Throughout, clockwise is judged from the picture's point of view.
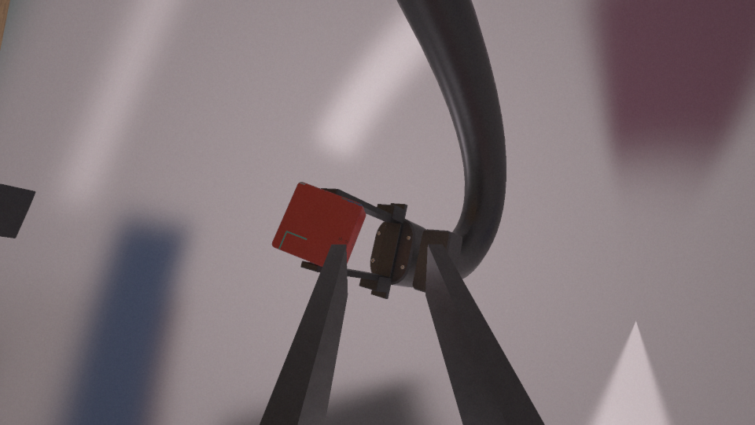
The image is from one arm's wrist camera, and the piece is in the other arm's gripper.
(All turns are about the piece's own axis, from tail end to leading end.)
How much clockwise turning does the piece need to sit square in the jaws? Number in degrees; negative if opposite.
-8
